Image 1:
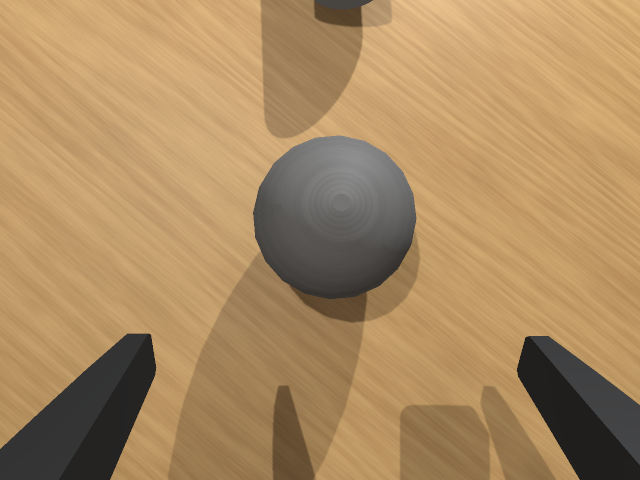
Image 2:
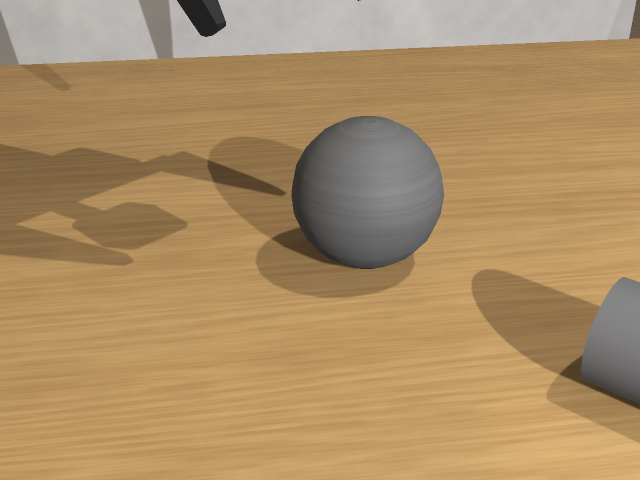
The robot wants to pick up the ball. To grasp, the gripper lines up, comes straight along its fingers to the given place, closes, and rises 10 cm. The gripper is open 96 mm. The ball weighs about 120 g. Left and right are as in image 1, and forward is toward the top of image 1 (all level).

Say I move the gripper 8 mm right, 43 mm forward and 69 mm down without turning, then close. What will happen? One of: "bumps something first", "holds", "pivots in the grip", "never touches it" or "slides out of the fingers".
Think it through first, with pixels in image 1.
Open fingertips: (231, 224) and (453, 228)
Their height above the table: 43 mm
Way in: clear.
The fingers overlap it by 27 mm from their tips.
Width at the pads: 68 mm
Once gripped, the pads press on it about 15° from head-on.
Weight: about 120 g
Center of mass: (334, 218)
The pads can hold that.
Answer: holds
